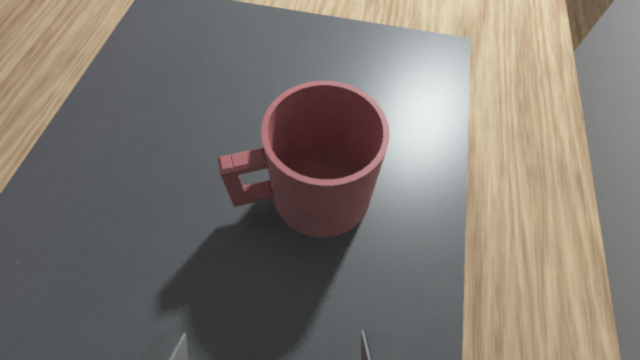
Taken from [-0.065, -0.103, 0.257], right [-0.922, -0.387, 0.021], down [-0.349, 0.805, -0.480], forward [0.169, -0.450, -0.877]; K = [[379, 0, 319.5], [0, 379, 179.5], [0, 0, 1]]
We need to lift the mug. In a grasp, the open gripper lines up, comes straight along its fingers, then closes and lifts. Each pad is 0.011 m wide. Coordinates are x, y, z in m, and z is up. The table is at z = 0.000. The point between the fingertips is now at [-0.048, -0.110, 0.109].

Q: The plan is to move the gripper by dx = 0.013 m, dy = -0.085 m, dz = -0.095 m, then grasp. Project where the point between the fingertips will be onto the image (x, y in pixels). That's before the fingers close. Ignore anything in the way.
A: [324, 226]

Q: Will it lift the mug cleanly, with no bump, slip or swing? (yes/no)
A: no
